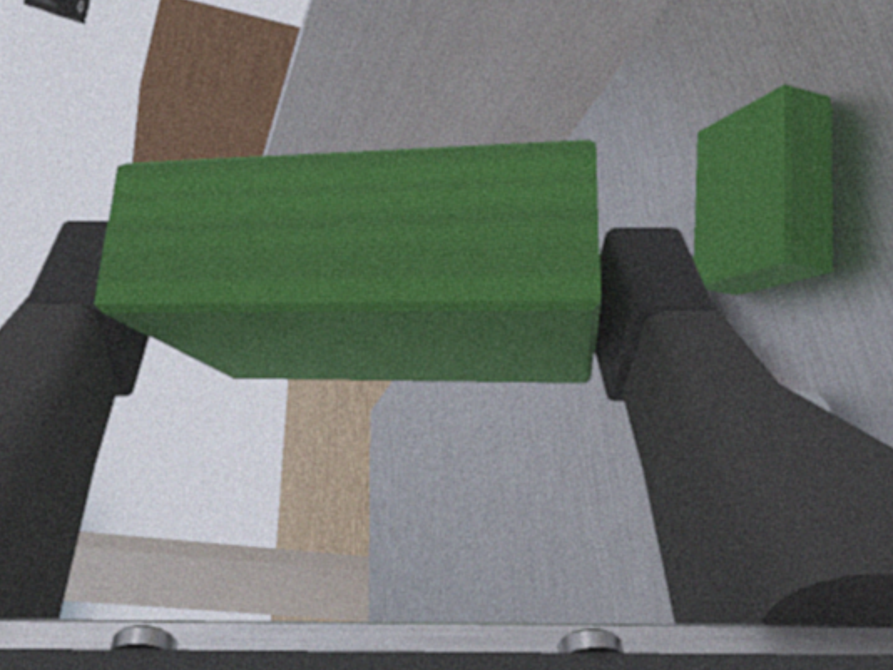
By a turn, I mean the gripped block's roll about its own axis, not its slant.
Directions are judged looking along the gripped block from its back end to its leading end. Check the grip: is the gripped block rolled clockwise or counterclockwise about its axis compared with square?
Counterclockwise
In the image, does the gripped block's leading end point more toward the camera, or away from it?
Away
